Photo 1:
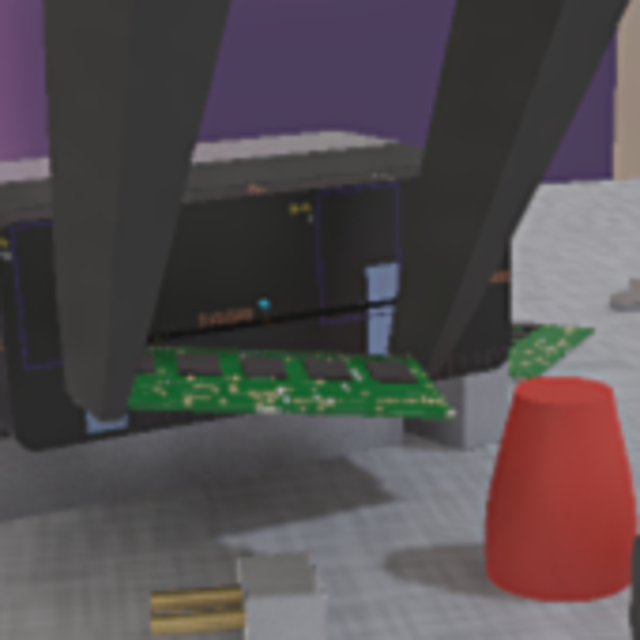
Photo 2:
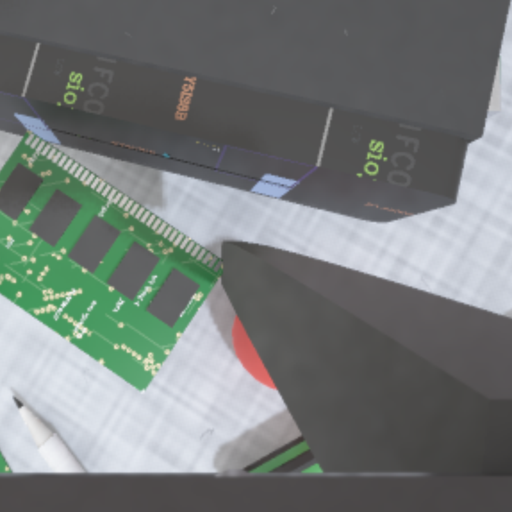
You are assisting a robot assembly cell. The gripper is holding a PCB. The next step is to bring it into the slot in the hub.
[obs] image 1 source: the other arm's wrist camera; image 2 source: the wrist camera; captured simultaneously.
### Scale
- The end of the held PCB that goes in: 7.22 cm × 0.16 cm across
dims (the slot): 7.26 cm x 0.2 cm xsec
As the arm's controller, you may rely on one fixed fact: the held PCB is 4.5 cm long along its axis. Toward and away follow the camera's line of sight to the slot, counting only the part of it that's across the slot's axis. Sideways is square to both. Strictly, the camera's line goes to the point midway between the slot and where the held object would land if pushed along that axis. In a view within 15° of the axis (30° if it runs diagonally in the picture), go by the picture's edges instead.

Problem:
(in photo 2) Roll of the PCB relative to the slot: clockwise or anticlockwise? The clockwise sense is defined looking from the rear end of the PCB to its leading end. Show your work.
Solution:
Across its leading end, its midline runs from (32, 132) to (223, 261)
Matched to the slot, that would run from (35, 135) to (225, 261)
So it's rolled about 6° clockwise
Final answer: Clockwise
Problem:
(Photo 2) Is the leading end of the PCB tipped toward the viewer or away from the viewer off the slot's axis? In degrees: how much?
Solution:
1 degree toward
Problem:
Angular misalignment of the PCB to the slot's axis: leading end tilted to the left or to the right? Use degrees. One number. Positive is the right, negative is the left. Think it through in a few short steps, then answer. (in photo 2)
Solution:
Leading end at (127, 196)
30 mm back along its center line: (71, 279)
If it were straight, that would be at (101, 293)
The difference has a component of 32.8 px to the left
At about 3.36 px/mm, that's 32.8 / 3.36 = 9.8 mm
Its rear end leans asin(9.8 / 30) = 19° that way, so its leading end points to the right
Final answer: 19
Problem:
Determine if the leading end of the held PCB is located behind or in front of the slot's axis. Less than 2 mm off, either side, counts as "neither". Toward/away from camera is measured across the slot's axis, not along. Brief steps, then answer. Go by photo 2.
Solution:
Photo 2: leading end at (127, 196), slot at (166, 157)
Photo 1: leading end at (256, 353), slot at (265, 321)
Let g be the gap along the axis, d the offset away from photo 2's camera, and s the offset to the right in photo 2
s ≈ -8.3 mm
In photo 2 it looks 14.1 mm out along the axis: 0.98 g + 0.21 d + 0.01 s = 14.1
In photo 1 it looks 7.5 mm across the axis (down is positive): 0.89 d - 0.45 s = 7.5
Solving: g = 13.6 mm, d = 4.2 mm
Final answer: Behind
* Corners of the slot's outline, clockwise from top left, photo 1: (125, 337), (394, 297), (394, 305), (126, 346)
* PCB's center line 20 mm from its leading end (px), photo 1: (264, 376)
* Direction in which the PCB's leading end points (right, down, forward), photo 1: [-0.11, -0.32, 0.94]
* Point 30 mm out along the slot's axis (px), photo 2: (140, 256)
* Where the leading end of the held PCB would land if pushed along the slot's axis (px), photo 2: (138, 153)
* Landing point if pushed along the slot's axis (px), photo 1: (233, 340)
